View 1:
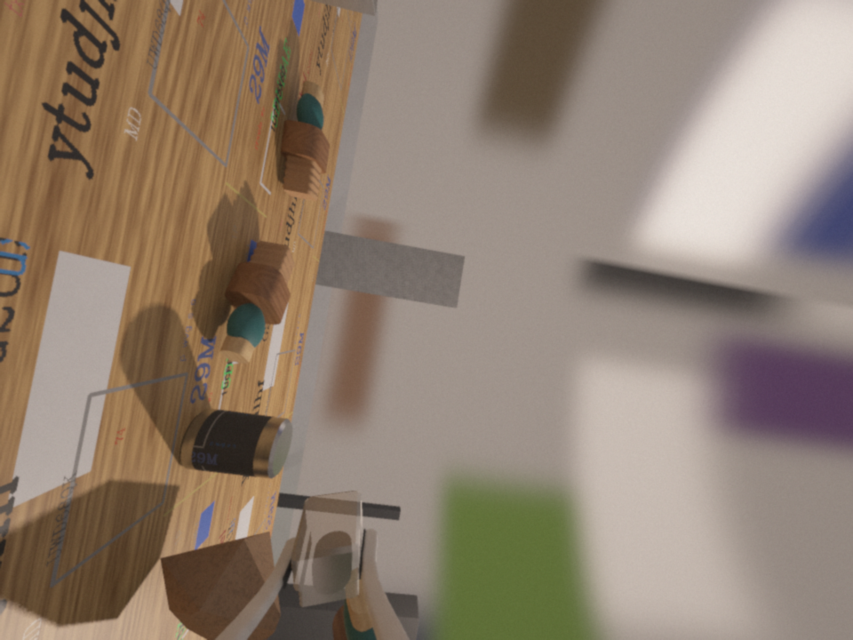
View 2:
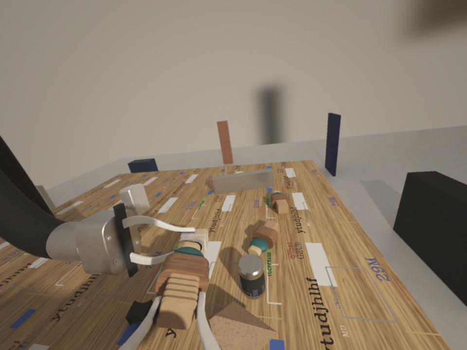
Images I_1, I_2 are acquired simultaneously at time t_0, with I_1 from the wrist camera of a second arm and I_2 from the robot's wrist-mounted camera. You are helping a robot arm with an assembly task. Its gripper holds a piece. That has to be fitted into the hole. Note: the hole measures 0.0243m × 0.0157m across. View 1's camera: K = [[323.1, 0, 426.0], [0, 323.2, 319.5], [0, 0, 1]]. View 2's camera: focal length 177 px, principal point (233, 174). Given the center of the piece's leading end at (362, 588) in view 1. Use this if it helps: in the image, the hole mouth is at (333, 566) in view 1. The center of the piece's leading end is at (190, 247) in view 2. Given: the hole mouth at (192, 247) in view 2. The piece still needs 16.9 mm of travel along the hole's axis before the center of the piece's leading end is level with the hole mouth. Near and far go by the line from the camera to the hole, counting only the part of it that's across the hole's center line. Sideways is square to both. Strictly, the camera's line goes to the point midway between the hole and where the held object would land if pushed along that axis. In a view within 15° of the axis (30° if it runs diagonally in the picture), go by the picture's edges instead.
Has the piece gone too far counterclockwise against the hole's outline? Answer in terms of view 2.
No
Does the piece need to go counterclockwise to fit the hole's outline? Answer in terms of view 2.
Yes
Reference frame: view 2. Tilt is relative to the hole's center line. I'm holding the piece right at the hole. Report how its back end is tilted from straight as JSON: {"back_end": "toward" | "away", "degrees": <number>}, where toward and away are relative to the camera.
{"back_end": "toward", "degrees": 4}
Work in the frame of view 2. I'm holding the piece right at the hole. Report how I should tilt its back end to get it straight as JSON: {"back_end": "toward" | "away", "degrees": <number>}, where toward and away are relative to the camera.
{"back_end": "away", "degrees": 4}
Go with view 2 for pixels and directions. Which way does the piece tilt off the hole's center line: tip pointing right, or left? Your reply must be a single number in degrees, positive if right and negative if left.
-5
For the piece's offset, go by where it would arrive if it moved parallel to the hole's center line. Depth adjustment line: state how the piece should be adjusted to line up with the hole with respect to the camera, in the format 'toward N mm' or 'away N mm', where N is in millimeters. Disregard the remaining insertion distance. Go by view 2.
away 11.6 mm
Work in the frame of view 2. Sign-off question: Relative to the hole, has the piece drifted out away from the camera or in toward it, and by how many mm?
In toward the camera, 11.6 mm
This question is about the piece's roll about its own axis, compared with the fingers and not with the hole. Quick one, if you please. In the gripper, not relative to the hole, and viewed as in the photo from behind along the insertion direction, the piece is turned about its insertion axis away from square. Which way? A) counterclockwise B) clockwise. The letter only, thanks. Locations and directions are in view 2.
B
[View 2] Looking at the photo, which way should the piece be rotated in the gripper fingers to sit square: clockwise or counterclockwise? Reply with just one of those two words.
counterclockwise
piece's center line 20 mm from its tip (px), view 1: (365, 619)
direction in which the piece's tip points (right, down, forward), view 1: [-0.02, -0.96, -0.28]
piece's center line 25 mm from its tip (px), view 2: (187, 261)
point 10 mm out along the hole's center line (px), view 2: (190, 252)
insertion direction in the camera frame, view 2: [-0.01, -0.20, 0.98]
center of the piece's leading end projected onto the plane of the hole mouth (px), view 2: (193, 239)
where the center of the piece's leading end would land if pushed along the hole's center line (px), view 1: (360, 557)
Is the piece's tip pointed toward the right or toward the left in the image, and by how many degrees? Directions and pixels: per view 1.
Toward the left, 2°
